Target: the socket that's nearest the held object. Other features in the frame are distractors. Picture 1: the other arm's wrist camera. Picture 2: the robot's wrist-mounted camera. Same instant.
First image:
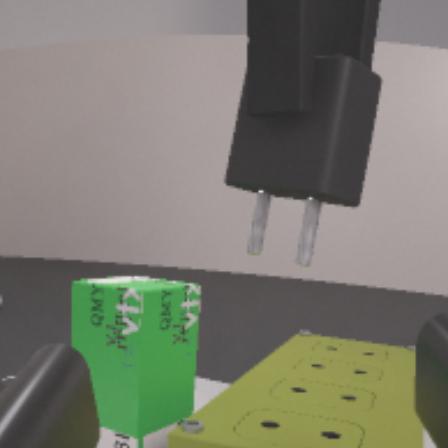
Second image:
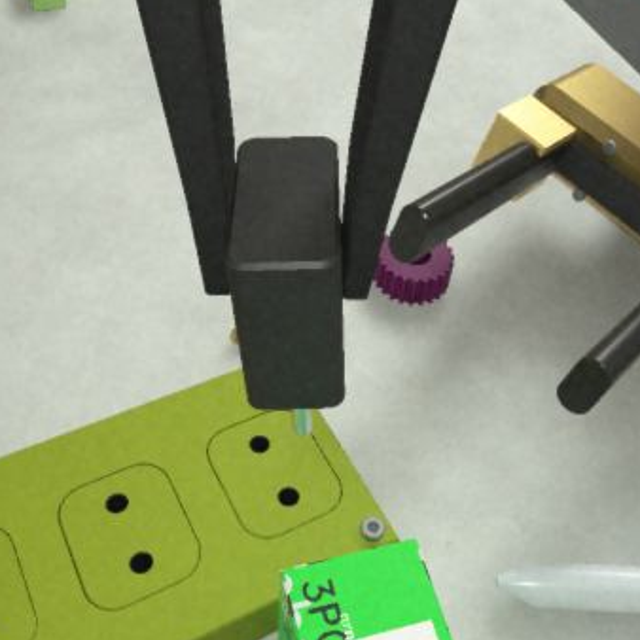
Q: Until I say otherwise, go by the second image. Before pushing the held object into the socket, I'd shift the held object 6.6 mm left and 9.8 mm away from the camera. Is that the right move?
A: Not yet. Tilt the held object's rear end 5° right and 4° towards the camera, pivoting on its lower end. Roll it 28° counterclockwise, as seen from its rear end. Then make that move, and push it straight in.
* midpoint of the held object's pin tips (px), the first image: (276, 259)
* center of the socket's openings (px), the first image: (300, 429)
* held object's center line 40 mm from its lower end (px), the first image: (302, 124)
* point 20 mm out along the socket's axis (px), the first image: (307, 365)
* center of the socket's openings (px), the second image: (273, 469)
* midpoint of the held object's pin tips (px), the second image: (302, 396)
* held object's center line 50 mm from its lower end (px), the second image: (288, 226)
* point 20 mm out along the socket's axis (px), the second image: (274, 430)
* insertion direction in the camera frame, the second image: [-0.09, 0.65, 0.75]
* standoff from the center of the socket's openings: 49.9 mm
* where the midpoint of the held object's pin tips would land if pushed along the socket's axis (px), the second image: (296, 501)
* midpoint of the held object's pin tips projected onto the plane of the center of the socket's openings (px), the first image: (262, 424)
